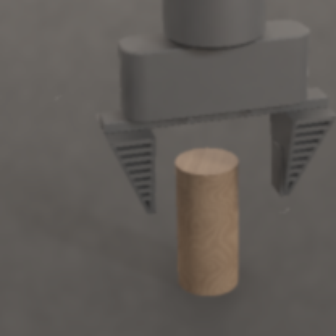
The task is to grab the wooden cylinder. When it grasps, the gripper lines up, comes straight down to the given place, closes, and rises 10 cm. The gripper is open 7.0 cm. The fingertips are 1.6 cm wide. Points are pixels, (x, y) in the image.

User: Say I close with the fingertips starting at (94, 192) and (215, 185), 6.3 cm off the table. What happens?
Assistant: A finger hits the wooden cylinder on the way in.
